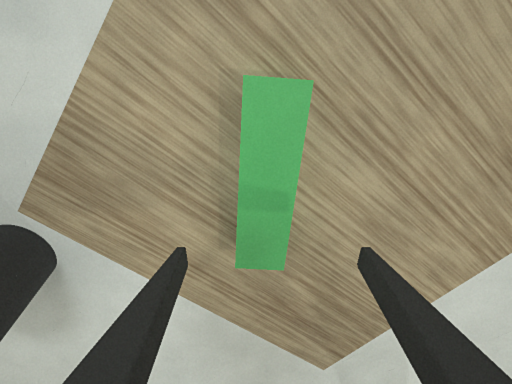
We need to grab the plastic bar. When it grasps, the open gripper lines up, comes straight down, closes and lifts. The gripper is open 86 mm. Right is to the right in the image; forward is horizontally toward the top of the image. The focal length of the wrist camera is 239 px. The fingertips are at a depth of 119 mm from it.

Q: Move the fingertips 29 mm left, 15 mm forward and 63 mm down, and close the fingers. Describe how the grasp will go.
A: A finger hits the plastic bar on the way in.

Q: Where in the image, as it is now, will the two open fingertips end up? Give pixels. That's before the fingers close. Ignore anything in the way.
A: (165, 179) and (287, 179)

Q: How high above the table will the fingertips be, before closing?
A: 8 mm
